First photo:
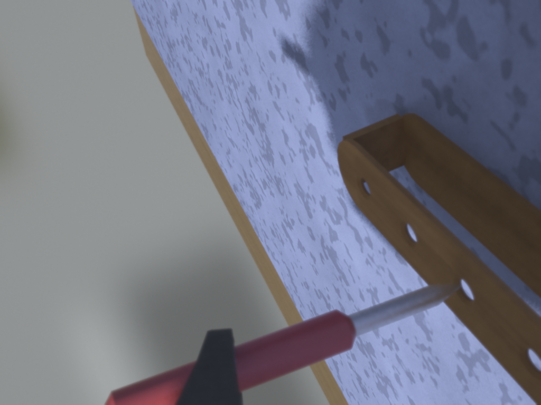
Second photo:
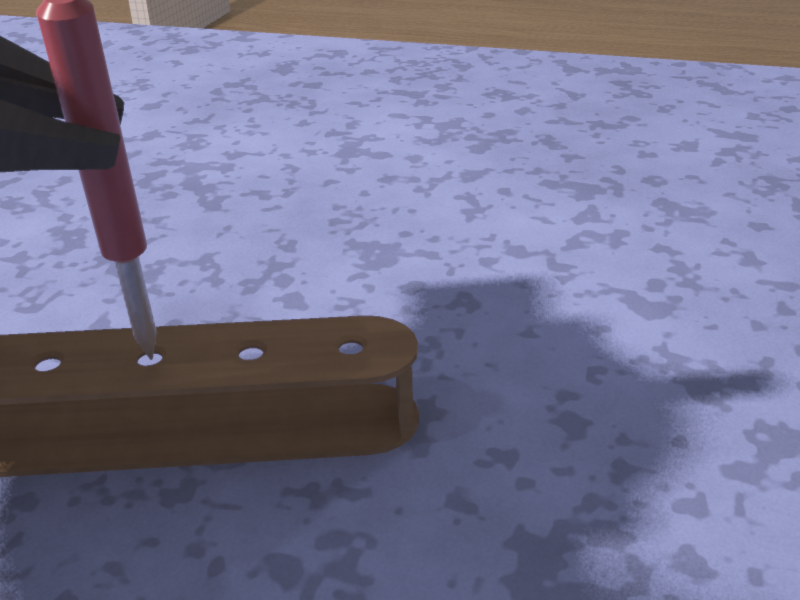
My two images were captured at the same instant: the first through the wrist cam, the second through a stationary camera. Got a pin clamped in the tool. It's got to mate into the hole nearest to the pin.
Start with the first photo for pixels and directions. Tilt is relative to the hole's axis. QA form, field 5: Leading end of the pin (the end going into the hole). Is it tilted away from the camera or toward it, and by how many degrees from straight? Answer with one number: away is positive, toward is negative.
6°
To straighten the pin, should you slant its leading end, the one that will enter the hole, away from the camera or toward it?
toward
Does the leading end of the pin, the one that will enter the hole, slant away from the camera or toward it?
away
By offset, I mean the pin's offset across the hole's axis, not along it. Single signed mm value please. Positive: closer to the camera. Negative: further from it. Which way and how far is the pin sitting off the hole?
1.0
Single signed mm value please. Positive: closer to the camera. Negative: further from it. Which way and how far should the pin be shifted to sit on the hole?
-1.0
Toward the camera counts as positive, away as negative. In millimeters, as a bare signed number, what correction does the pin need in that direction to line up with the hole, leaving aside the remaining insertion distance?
-1.0
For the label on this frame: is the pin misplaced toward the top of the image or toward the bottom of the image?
Top
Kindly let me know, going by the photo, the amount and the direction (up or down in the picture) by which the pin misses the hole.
Up, 1.6 mm
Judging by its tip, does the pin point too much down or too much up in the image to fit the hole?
down
